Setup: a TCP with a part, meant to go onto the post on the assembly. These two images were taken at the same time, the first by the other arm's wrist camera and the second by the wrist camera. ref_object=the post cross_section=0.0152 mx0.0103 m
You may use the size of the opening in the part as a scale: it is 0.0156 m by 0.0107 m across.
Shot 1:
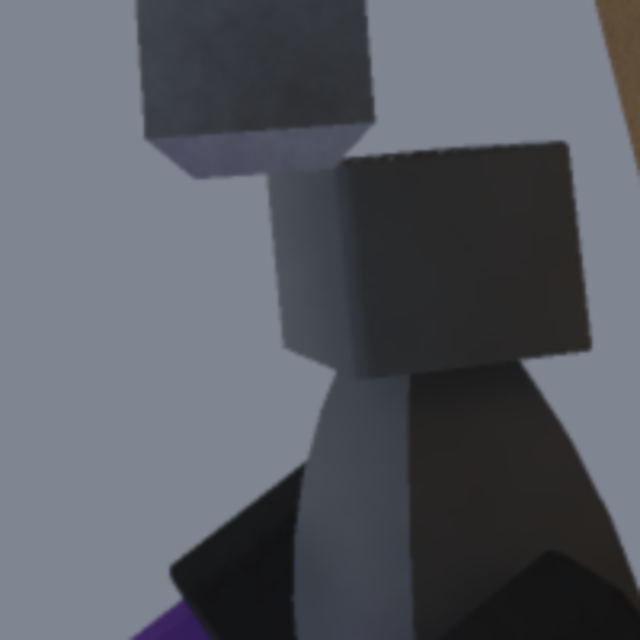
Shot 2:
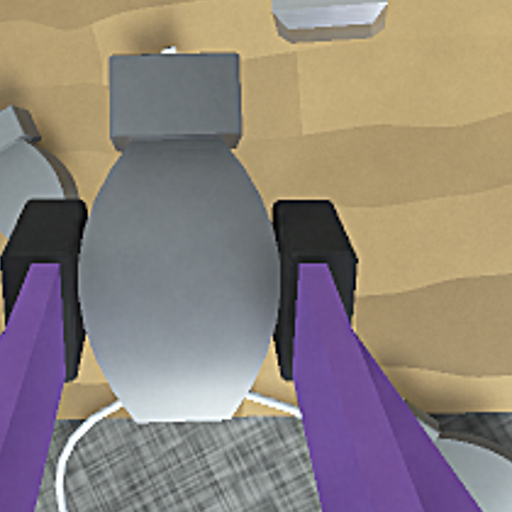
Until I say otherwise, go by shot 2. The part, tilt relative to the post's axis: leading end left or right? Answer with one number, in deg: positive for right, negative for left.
-1

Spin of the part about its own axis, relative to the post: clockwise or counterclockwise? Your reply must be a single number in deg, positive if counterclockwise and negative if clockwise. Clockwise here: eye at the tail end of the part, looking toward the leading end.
-13

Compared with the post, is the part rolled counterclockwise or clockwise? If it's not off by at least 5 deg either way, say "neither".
Clockwise

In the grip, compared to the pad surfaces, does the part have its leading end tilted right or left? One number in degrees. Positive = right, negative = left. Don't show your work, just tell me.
-2

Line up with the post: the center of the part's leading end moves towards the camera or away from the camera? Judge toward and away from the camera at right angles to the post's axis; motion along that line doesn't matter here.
Towards

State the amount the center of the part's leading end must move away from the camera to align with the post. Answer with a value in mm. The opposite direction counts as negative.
-12.1

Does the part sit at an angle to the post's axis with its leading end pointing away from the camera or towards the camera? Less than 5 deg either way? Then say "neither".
neither

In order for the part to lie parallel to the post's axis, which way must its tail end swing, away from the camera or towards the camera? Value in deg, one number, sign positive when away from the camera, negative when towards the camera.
-1
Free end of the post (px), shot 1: (263, 170)
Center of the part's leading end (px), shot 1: (406, 153)
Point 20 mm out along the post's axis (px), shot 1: (294, 590)
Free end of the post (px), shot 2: (330, 33)
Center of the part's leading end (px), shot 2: (174, 66)
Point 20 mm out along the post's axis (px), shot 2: (336, 177)
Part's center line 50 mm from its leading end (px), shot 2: (182, 400)
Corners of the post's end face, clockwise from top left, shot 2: (288, 29), (372, 23), (371, 38), (291, 43)
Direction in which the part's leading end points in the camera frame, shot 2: [-0.03, -0.99, 0.17]
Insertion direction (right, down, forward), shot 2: [-0.01, -0.98, 0.18]
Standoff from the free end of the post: 0.4 mm
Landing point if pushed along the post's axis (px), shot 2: (174, 63)
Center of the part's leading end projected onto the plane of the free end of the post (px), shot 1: (405, 147)
